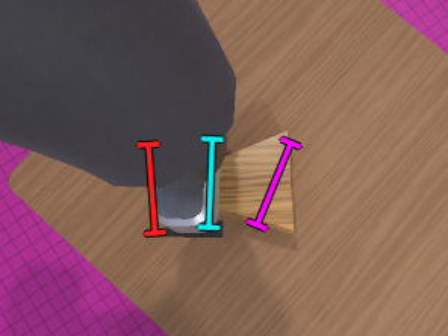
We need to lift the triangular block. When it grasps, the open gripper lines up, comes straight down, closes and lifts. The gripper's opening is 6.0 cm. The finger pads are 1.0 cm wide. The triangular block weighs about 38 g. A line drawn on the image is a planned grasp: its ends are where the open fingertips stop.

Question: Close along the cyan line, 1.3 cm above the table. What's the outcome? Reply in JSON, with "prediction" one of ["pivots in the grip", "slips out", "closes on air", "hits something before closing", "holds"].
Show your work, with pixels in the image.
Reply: Open fingertips: [208, 227] and [212, 139]
Way in: clear.
The fingers overlap it by 0.8 cm from their tips.
Width at the pads: 3.0 cm
Once gripped, the pads press on it about 20° from head-on.
Weight: about 38 g
Center of mass: [244, 186], 2.2 cm horizontally from the middle of where it's gripped
The pads can hold that.
Answer: {"prediction": "holds"}
